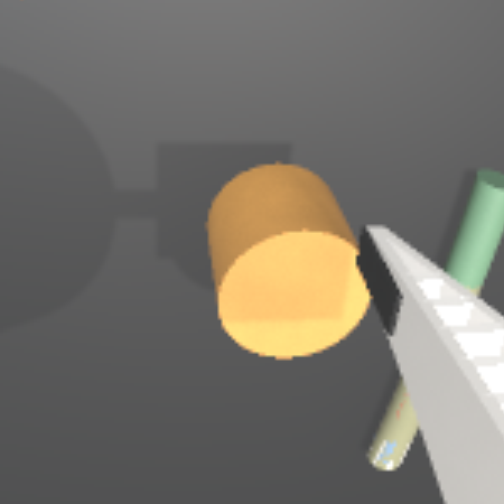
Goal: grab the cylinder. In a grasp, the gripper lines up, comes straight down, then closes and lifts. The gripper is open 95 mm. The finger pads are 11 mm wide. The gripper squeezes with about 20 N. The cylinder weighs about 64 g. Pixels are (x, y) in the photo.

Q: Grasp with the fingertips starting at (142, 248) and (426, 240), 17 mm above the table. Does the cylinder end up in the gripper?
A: Yes.
